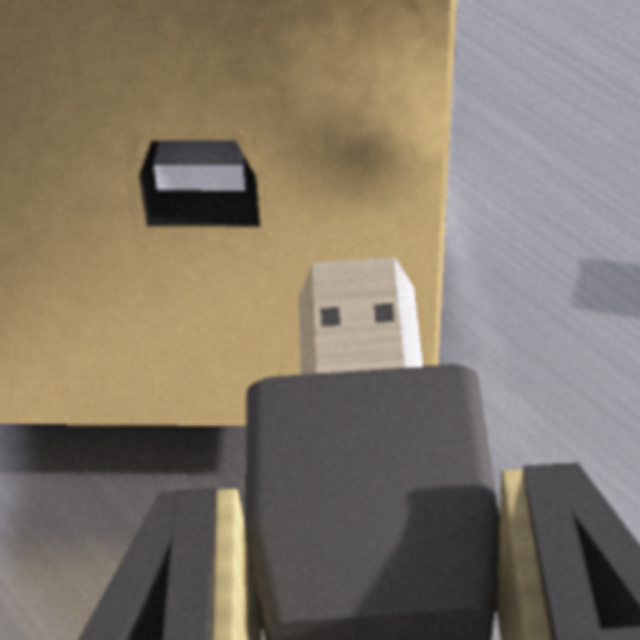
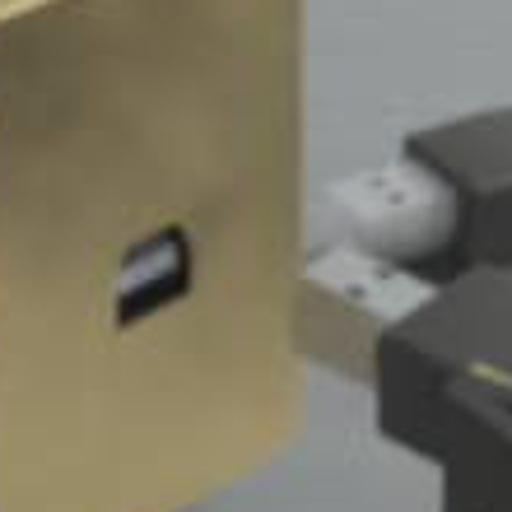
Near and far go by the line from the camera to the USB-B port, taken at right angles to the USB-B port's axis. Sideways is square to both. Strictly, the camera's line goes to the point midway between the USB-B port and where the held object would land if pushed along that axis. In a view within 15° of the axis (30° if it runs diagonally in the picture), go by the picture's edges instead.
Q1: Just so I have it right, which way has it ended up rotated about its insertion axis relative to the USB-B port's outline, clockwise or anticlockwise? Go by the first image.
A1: Anticlockwise
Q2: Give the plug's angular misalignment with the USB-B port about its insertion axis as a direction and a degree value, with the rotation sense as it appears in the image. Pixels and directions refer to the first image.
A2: anticlockwise 2 deg
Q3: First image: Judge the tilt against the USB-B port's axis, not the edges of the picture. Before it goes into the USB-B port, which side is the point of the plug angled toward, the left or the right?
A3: It's angled toward the left.
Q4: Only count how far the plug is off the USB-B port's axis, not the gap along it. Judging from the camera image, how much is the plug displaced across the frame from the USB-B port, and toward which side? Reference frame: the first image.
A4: 11.9 mm toward the right
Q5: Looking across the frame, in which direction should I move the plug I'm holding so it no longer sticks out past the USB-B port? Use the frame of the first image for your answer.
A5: To the left.
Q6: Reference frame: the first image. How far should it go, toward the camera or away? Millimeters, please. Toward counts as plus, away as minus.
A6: +1.9 mm
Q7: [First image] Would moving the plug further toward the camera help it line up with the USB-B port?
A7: Yes
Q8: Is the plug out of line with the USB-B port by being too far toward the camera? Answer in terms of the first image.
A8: No
